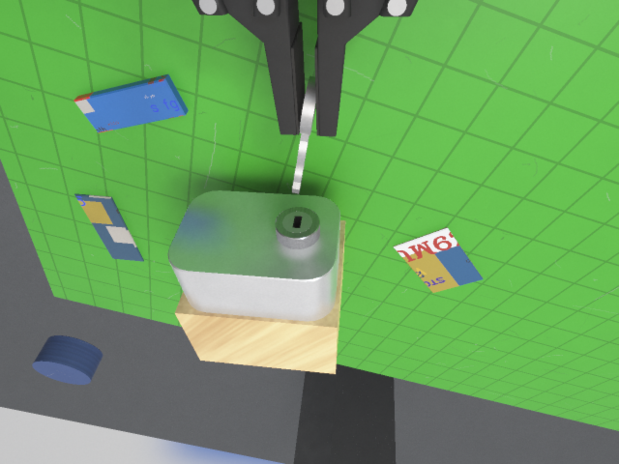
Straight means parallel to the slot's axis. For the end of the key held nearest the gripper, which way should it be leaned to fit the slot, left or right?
left
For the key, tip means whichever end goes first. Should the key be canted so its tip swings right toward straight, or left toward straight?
Right
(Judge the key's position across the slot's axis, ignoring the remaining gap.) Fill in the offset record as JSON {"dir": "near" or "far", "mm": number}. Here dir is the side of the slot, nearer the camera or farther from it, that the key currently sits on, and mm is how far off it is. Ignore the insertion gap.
{"dir": "far", "mm": 1.7}
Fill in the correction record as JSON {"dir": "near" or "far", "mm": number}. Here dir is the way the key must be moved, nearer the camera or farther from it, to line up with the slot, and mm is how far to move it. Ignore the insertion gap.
{"dir": "near", "mm": 1.7}
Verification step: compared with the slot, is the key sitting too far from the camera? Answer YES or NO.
YES
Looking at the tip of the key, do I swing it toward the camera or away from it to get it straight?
Away
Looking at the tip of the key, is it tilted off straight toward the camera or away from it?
Toward
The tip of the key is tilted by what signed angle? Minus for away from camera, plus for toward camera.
+9°
